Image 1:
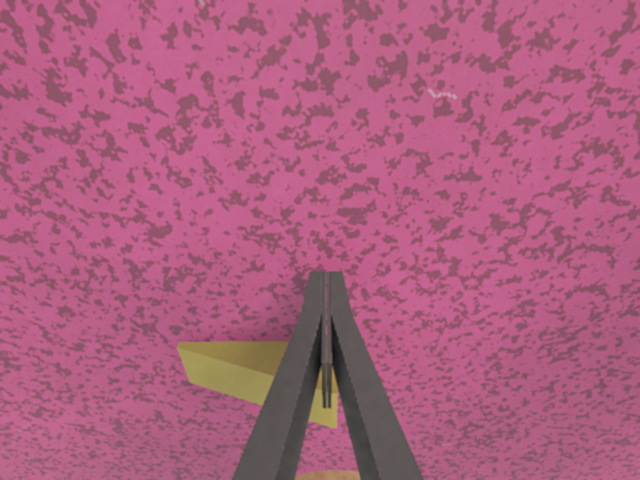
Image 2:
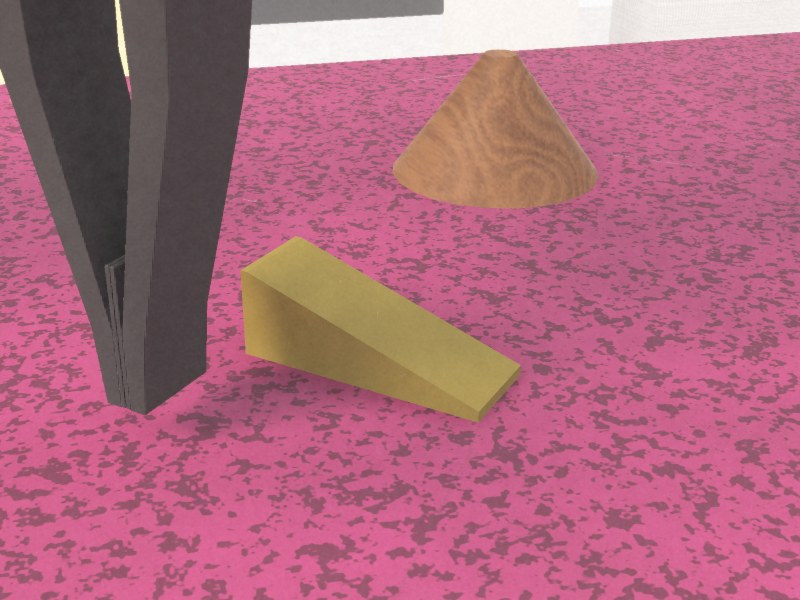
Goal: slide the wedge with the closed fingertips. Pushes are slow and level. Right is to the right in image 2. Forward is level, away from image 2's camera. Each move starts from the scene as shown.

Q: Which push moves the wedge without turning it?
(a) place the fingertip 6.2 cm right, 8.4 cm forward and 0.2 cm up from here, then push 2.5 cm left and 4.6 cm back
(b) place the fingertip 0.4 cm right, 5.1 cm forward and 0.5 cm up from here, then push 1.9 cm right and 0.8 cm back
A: (b)
